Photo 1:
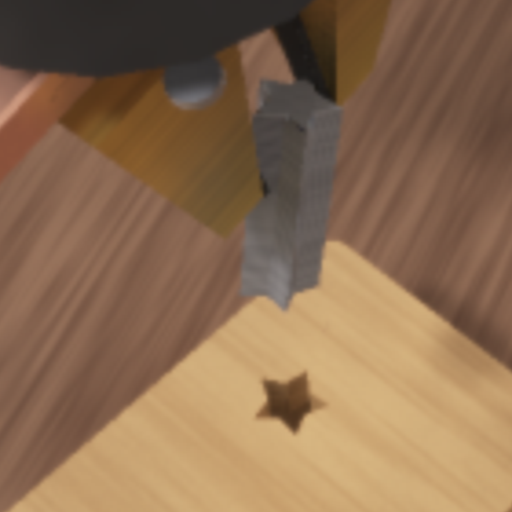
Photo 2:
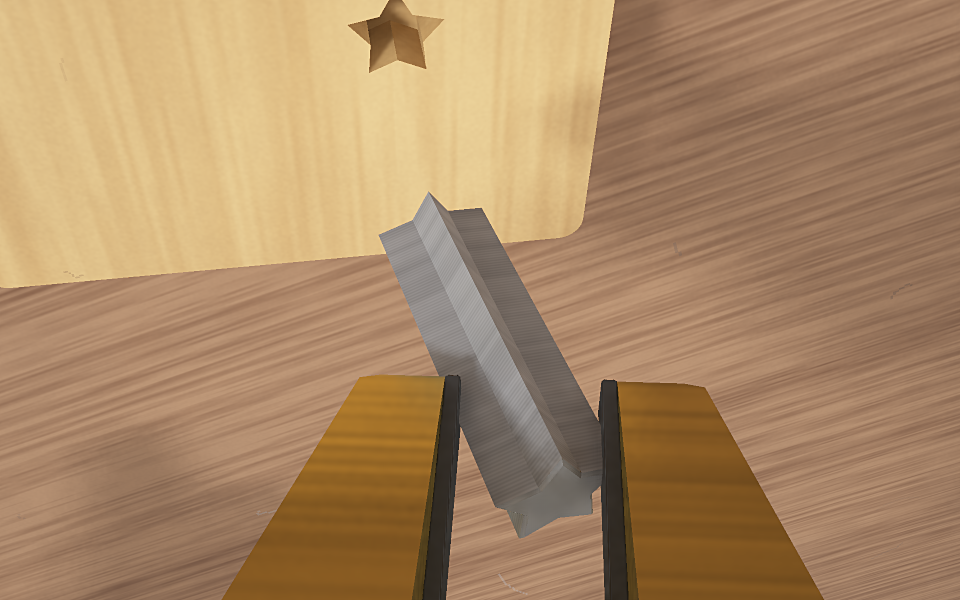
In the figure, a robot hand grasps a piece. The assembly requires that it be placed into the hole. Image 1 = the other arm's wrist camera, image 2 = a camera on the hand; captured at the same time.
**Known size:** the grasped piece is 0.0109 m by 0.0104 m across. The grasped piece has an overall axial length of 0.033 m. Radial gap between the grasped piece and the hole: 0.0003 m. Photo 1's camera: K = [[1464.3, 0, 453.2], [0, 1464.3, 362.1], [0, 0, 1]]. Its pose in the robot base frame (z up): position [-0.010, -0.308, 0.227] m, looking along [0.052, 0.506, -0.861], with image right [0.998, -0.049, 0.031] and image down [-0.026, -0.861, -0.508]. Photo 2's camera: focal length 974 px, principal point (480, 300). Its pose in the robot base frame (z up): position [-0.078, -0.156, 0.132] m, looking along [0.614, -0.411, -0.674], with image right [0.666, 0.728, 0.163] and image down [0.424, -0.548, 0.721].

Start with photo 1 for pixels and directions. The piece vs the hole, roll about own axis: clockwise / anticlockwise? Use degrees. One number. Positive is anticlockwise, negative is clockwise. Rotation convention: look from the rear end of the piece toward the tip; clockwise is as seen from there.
3
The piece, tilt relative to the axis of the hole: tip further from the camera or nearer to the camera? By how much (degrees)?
Nearer, 7°
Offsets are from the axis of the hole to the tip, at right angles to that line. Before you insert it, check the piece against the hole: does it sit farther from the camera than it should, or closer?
Closer
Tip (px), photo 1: (276, 282)
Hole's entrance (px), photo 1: (289, 401)
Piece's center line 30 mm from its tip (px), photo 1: (293, 119)
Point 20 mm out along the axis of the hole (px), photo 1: (280, 335)
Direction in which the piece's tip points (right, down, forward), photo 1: [-0.16, 0.61, 0.77]
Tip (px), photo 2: (430, 231)
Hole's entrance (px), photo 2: (396, 36)
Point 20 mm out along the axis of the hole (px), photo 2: (415, 132)
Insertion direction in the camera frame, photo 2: [-0.16, -0.72, 0.67]
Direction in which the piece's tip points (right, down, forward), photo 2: [-0.35, -0.69, 0.63]
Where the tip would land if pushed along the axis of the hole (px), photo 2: (394, 44)
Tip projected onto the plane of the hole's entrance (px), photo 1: (293, 407)
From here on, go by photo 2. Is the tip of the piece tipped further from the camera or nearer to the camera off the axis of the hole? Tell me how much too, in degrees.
Nearer, 2°
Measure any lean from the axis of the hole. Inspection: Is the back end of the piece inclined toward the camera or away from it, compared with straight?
The back end is inclined 2° away from the camera.
